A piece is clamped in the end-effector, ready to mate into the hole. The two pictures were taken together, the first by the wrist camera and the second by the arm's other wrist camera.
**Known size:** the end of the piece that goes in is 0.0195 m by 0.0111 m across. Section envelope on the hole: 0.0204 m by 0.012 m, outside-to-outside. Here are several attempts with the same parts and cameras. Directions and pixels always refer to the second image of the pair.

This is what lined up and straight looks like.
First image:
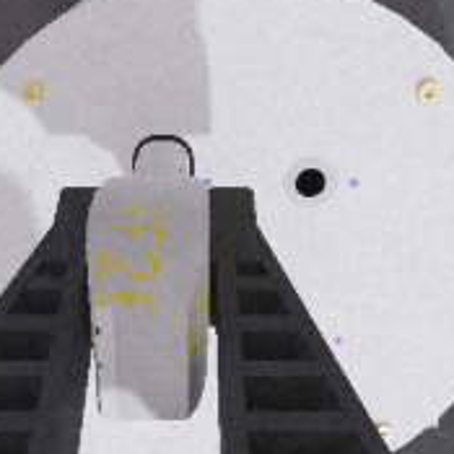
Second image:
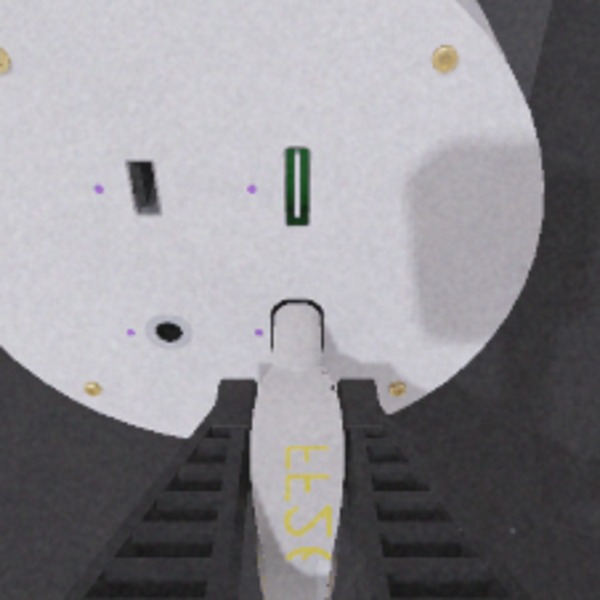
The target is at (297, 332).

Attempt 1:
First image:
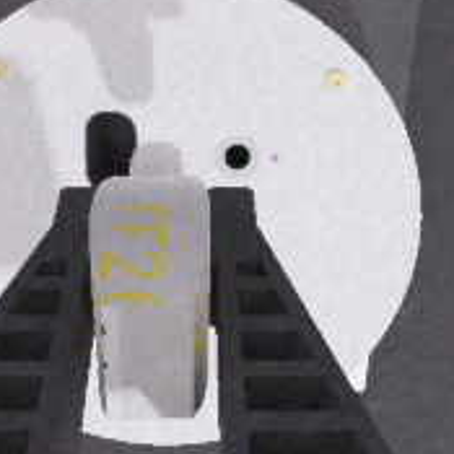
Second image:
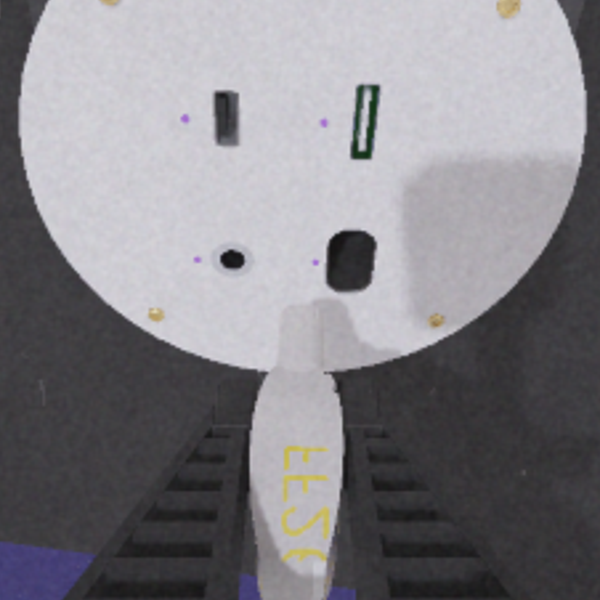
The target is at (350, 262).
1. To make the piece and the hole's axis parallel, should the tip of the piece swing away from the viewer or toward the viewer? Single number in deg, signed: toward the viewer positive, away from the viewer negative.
1

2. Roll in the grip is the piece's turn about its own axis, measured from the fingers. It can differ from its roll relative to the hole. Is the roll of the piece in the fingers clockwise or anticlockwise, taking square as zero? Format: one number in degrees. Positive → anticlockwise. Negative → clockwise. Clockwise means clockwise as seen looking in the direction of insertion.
0

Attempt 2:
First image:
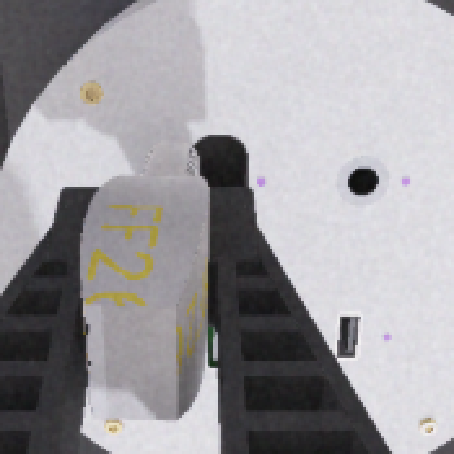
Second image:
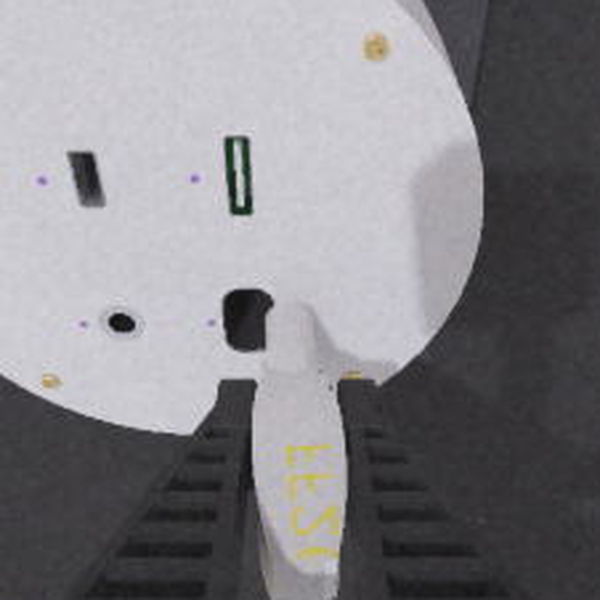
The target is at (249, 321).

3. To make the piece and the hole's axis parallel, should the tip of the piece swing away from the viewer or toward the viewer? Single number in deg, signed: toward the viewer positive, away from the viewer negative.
0

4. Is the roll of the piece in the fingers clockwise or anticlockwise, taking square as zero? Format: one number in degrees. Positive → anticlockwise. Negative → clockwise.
0

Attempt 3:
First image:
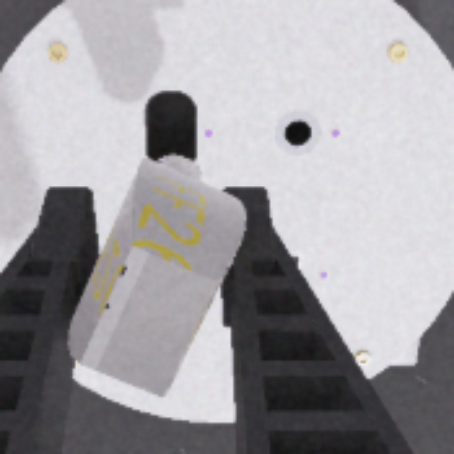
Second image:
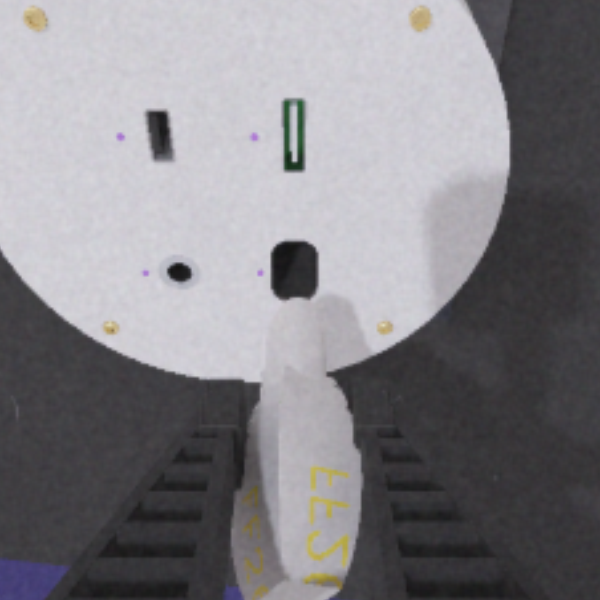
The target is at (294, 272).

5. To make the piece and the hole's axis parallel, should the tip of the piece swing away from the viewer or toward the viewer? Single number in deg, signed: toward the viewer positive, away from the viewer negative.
-8

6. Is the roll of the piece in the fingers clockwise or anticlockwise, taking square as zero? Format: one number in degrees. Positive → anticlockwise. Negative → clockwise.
-24
